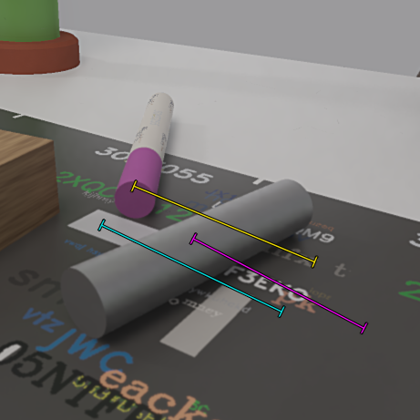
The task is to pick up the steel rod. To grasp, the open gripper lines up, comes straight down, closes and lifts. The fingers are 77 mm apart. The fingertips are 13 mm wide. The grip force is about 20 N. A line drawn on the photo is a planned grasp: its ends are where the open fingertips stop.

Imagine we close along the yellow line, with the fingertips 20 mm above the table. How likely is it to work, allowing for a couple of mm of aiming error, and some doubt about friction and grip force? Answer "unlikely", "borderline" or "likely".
unlikely
